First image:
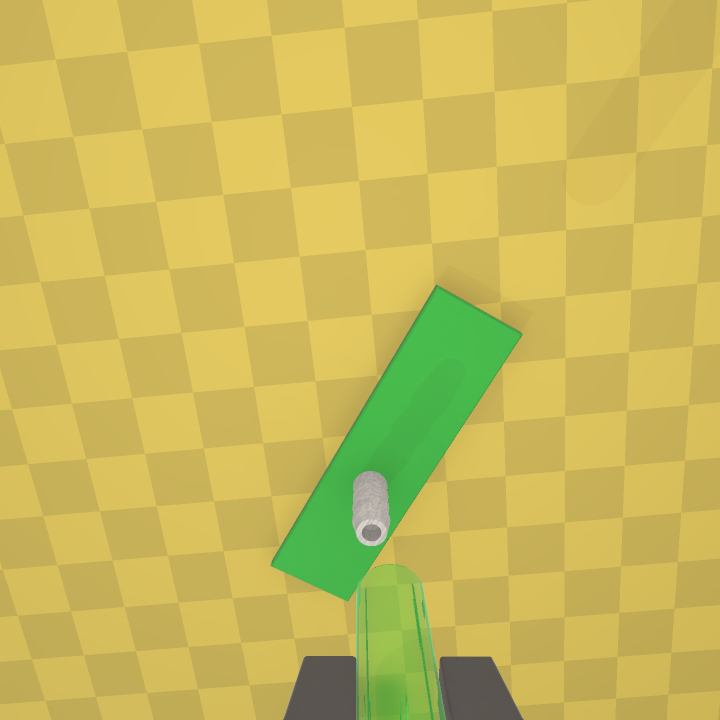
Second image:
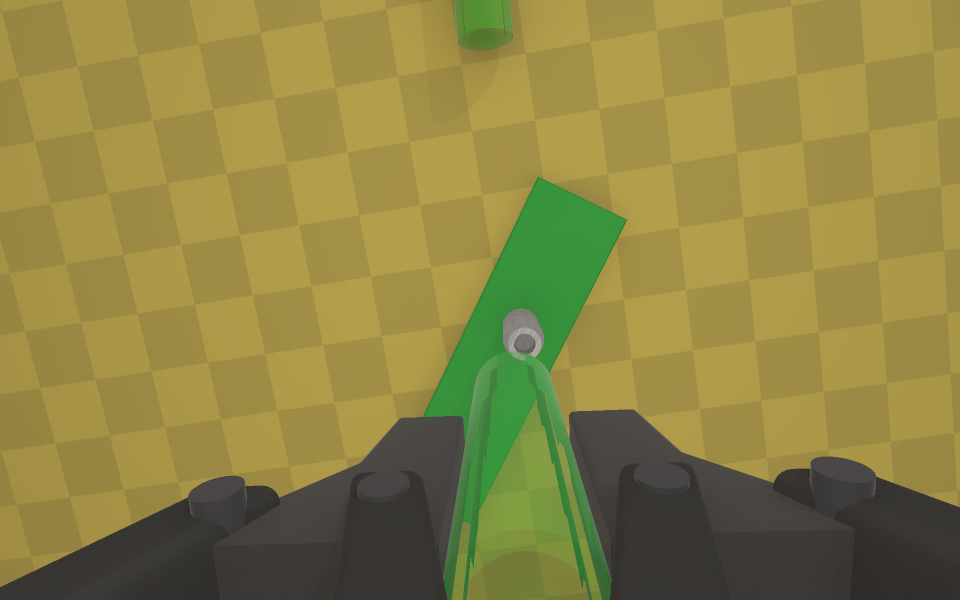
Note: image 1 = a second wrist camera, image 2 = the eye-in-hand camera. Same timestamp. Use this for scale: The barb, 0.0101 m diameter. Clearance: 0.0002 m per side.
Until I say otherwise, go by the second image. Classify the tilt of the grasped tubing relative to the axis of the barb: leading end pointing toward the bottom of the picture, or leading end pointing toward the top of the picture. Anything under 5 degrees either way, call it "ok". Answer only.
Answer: ok

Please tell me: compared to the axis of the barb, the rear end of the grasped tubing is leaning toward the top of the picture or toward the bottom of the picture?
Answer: Down

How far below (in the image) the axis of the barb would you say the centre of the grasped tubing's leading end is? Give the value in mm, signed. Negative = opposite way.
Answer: 2.7

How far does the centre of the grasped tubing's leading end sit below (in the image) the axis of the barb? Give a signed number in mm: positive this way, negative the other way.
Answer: 2.7

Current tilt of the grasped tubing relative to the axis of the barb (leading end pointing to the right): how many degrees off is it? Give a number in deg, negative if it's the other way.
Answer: 0
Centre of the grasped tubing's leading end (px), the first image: (389, 592)
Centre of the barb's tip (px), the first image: (371, 532)
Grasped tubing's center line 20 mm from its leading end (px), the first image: (395, 664)
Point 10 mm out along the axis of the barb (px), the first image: (372, 556)
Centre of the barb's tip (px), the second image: (524, 344)
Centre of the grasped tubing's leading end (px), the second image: (513, 388)
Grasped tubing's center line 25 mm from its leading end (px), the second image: (517, 451)
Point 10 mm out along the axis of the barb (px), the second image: (527, 354)
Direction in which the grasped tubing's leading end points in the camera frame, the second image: [0.04, -0.16, 0.99]
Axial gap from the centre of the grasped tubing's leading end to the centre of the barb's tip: 25.8 mm
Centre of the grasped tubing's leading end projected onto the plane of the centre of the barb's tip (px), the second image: (510, 355)
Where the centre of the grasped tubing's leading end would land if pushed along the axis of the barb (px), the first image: (385, 524)

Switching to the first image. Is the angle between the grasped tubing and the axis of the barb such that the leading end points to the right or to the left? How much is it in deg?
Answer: 1 degree left

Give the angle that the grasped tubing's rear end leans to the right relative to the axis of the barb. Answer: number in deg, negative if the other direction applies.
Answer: 1
